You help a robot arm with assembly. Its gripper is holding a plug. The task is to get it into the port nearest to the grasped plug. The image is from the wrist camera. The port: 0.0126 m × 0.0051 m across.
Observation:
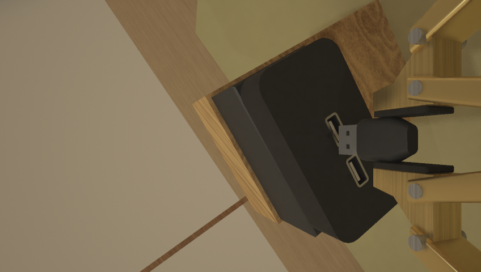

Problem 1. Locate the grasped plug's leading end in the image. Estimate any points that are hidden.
(342, 140)
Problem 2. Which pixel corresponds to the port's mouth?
(337, 129)
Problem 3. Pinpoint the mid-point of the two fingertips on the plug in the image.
(385, 139)
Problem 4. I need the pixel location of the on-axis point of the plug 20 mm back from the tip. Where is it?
(380, 139)
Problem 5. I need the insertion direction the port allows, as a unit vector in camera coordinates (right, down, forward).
[-0.35, 0.00, 0.94]
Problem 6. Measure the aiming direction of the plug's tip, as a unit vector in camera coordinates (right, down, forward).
[-0.38, 0.01, 0.92]
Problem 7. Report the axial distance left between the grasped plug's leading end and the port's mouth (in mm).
3.6
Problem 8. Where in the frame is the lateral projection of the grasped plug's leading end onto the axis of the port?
(342, 129)
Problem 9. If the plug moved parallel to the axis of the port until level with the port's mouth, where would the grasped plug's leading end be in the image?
(337, 140)
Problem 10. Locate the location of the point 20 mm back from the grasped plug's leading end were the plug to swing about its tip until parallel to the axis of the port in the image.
(379, 139)
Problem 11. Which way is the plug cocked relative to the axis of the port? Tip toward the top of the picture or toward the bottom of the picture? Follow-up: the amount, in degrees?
0.1° down
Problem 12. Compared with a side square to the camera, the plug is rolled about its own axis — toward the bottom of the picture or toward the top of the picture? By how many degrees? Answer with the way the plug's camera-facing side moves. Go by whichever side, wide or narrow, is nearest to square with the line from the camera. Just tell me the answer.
0.4° up
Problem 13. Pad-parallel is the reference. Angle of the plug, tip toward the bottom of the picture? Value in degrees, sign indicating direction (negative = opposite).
0.4
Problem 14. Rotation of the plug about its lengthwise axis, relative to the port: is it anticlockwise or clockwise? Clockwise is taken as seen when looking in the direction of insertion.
clockwise
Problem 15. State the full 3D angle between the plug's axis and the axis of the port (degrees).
2.0
